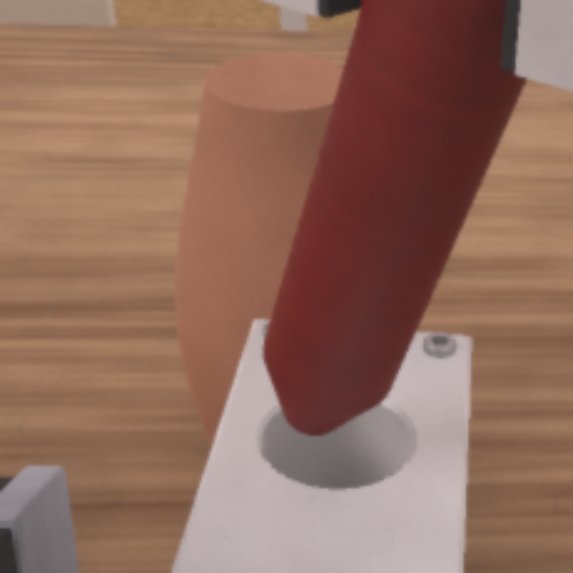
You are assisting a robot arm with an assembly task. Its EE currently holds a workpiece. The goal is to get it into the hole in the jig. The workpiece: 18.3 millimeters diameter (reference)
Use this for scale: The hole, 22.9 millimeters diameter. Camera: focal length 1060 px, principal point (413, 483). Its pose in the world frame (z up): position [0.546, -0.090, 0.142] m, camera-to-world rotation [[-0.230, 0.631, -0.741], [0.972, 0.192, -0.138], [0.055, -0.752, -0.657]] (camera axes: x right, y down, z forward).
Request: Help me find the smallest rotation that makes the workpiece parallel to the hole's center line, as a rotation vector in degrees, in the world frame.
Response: [17, -6, 0]
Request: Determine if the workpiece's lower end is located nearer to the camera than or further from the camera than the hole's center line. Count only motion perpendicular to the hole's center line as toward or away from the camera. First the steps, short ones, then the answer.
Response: Leading end at (310, 414), hole at (337, 435)
Gap along the axis ≈ 7.6 mm
Pushed straight in, it lands at (310, 455)
Its miss has a component of 19.4 px nearer to the camera
Scale that way ≈ 4.21 px/mm
Offset = 19.4 / 4.21 = 4.6 mm
=> nearer
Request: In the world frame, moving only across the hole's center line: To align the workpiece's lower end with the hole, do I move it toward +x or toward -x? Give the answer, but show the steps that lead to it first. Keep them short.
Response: Move to the right ≈ 4.0 mm, along [-0.29, 0.96, 0.00]
Move further from the camera ≈ 4.6 mm, along [-0.96, -0.29, 0.00]
x: 4.0 × -0.29 + 4.6 × -0.96 = -5.6 mm
=> -x
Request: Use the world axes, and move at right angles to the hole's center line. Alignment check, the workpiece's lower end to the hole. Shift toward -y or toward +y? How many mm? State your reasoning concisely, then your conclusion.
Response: Move to the right ≈ 4.0 mm, along [-0.29, 0.96, 0.00]
Move further from the camera ≈ 4.6 mm, along [-0.96, -0.29, 0.00]
y: 4.0 × 0.96 + 4.6 × -0.29 = 2.5 mm
=> +y, 2.5 mm
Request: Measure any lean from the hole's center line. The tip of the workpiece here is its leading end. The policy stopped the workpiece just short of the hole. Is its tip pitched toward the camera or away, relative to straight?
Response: Its tip is pitched away from the camera.
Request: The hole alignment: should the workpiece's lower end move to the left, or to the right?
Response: right
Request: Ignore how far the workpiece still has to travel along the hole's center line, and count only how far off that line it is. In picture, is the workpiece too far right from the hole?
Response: No
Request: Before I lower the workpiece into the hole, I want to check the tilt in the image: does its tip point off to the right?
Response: No
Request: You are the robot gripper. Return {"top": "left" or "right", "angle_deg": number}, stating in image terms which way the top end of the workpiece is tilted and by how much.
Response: {"top": "right", "angle_deg": 14}
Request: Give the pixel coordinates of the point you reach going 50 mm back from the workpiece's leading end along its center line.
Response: (418, 118)
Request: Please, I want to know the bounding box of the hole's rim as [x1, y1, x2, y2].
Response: [261, 391, 412, 485]
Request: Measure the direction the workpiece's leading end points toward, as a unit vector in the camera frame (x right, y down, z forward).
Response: [-0.31, 0.60, 0.74]
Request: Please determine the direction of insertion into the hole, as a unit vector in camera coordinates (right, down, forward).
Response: [-0.06, 0.75, 0.66]
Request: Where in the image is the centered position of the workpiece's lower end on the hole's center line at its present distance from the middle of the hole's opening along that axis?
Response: (337, 395)
